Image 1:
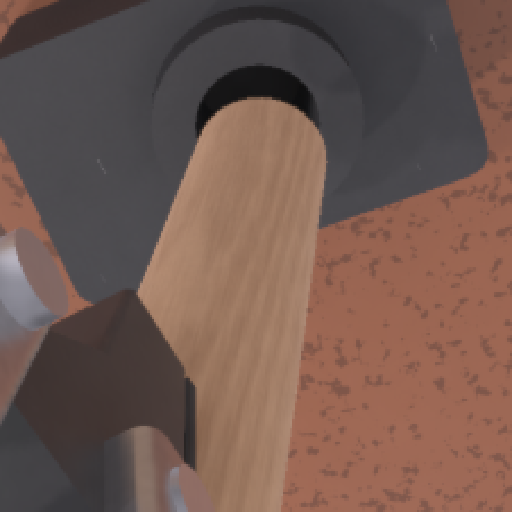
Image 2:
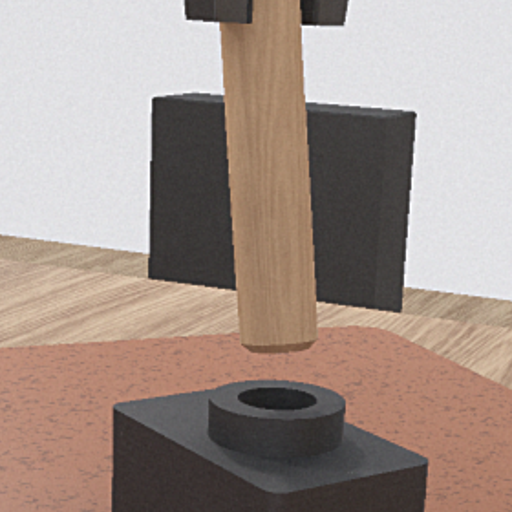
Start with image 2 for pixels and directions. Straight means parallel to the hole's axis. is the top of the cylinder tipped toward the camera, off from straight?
no
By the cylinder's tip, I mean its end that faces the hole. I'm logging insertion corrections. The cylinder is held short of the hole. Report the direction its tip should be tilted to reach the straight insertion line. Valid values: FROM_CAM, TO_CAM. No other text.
FROM_CAM
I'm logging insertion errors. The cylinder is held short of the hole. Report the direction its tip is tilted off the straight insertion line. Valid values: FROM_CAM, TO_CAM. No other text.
TO_CAM
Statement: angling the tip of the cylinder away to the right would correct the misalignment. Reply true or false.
false
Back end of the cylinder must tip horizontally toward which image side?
Right
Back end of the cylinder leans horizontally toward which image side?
Left
